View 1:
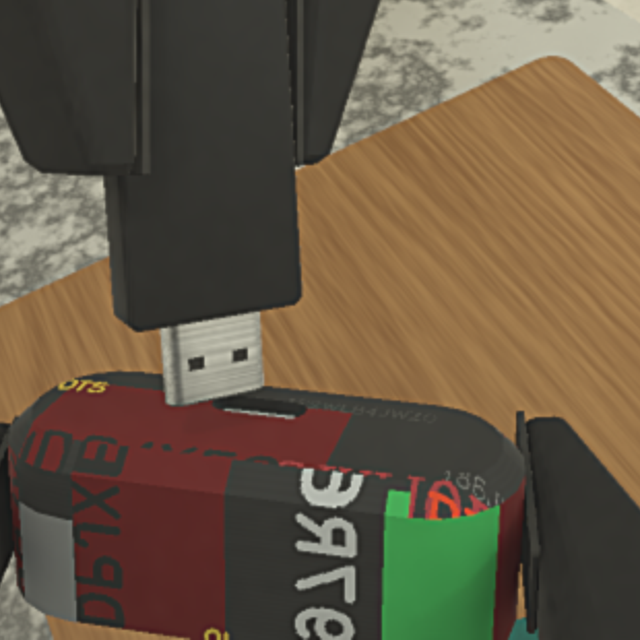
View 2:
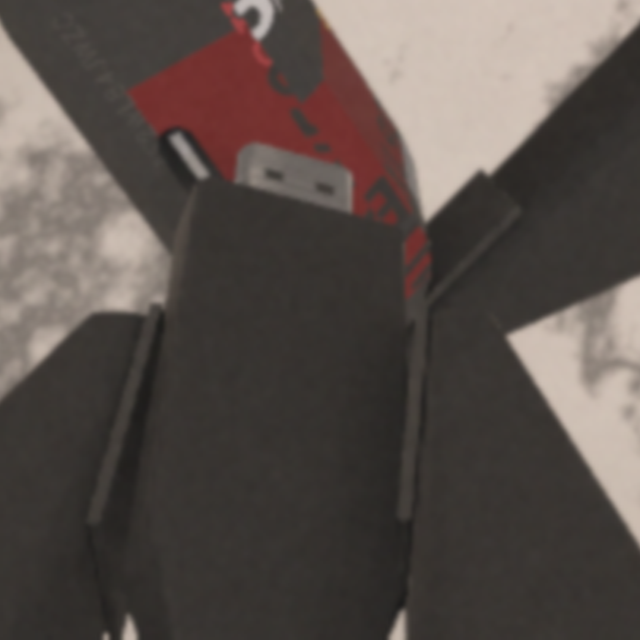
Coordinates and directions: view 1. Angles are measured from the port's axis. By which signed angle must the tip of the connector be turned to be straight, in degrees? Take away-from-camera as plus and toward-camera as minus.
+9°
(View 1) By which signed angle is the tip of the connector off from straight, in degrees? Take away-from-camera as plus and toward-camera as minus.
-9°
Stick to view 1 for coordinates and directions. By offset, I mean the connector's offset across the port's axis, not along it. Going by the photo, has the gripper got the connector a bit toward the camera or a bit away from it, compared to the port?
A bit toward the camera, 6.6 mm.
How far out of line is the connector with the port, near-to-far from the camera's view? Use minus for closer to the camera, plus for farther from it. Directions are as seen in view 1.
-6.6 mm
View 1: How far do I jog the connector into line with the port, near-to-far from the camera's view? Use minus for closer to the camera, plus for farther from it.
+6.6 mm
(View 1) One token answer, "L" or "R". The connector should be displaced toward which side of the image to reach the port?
R
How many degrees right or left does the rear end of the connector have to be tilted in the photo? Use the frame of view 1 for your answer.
3° right.
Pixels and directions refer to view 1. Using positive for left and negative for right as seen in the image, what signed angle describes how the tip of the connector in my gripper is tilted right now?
-3°
